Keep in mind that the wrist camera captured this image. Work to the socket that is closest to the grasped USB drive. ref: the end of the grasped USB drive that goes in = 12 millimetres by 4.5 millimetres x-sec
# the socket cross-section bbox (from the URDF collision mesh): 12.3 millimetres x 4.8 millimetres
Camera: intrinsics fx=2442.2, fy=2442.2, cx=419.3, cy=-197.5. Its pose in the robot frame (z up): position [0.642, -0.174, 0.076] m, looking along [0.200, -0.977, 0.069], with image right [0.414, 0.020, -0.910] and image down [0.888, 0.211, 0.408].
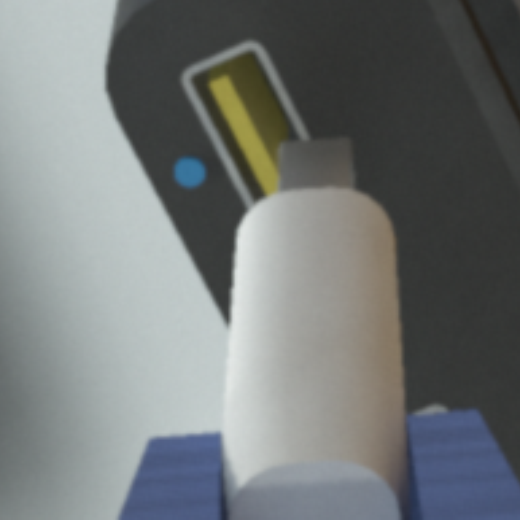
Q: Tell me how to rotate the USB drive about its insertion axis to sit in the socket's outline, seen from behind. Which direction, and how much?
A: Counterclockwise, 21.4 degrees
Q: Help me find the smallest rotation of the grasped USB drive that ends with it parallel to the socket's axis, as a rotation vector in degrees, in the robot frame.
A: [-1, 0, -1]
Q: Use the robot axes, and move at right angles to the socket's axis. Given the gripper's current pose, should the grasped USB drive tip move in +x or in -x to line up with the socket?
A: -x
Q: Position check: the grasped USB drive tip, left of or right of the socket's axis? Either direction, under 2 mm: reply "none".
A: Right
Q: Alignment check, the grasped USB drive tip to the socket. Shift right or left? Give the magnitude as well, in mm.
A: 3.8 mm left
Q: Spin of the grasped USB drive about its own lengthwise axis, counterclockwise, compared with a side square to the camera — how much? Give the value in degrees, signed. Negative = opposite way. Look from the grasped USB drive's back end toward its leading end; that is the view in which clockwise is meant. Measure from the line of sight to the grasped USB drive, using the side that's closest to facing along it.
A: 3.7
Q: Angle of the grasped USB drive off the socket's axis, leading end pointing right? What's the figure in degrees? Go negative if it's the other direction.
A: 1.0
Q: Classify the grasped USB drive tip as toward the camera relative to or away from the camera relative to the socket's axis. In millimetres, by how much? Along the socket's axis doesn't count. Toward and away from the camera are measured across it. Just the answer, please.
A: 1.7 mm away
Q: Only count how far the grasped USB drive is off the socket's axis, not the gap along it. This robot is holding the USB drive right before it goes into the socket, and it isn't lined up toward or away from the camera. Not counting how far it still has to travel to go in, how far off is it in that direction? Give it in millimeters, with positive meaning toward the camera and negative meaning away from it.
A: -1.7 mm
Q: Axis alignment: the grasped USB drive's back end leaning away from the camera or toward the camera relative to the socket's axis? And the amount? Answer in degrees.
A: 0.2° toward
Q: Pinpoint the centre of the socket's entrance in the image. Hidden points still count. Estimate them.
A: (261, 139)
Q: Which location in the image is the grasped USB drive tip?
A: (321, 225)
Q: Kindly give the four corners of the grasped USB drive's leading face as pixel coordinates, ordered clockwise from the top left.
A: (279, 140), (351, 135), (362, 308), (291, 313)
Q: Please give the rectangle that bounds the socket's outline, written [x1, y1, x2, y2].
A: [187, 46, 333, 229]
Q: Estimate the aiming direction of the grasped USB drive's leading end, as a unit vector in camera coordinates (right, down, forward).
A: [-0.04, -0.28, 0.96]
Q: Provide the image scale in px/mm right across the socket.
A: 15.1
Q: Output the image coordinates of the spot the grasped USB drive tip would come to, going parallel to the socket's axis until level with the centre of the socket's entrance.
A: (319, 162)
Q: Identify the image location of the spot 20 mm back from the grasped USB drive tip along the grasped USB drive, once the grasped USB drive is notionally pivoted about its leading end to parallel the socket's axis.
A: (326, 388)
